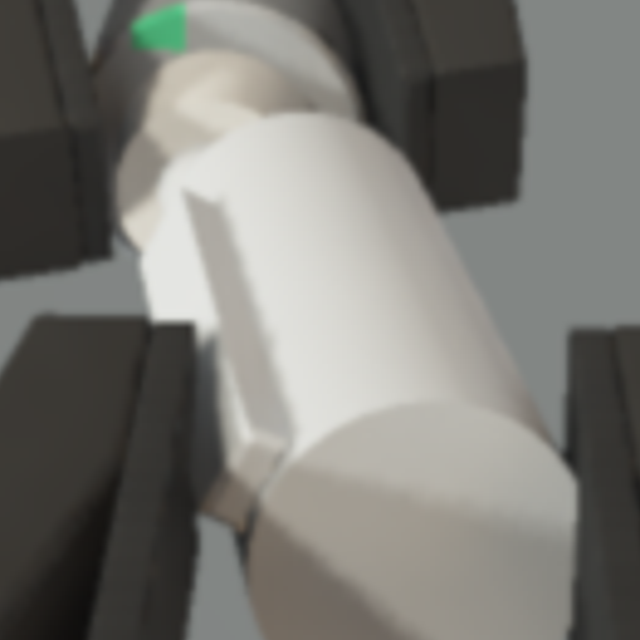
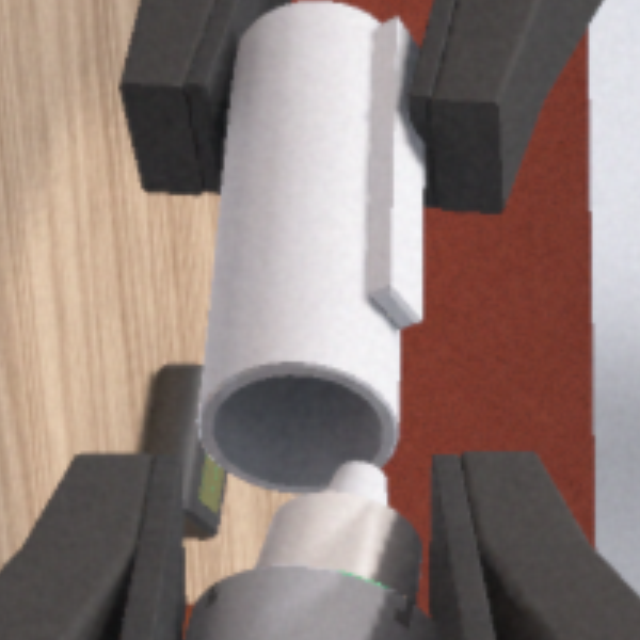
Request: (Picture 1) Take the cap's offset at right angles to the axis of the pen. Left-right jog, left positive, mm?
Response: 6 mm
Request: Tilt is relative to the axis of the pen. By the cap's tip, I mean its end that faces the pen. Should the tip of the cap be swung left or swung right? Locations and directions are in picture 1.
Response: It should be swung right.
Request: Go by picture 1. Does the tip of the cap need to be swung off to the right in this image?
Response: Yes.
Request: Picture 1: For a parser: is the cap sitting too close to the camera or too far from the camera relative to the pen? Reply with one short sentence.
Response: It is too close to the camera.
